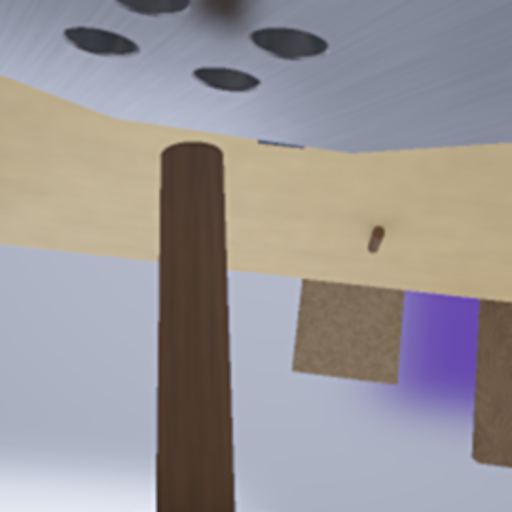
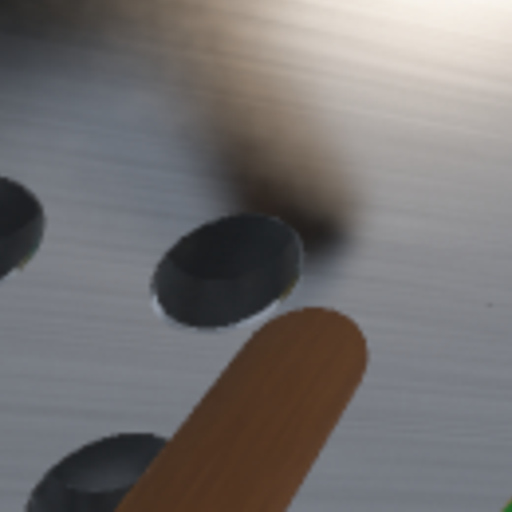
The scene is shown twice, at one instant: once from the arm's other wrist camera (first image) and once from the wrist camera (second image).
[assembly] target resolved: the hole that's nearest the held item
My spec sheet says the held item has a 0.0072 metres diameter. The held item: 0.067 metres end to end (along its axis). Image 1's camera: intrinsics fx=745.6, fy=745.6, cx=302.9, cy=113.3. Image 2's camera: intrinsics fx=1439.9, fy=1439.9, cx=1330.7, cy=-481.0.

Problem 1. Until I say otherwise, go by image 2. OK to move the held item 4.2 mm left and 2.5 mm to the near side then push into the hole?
No. Tilt the held item's rear end 15 degrees right and 10 degrees to the far side, pivoting on its tip. Then make that move, and guide it straight in.
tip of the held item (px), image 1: (192, 155)
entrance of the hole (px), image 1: (226, 80)
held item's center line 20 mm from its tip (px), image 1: (194, 331)
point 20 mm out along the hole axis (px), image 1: (198, 258)
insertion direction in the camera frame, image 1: [0.12, -0.95, 0.29]
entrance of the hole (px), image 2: (228, 273)
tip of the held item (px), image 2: (300, 367)
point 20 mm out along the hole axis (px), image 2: (205, 469)
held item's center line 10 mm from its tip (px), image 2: (243, 451)
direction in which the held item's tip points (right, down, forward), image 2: [-0.35, 0.08, 0.93]
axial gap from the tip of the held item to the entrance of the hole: 8.3 mm
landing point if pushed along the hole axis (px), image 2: (303, 295)
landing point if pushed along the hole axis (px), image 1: (203, 87)
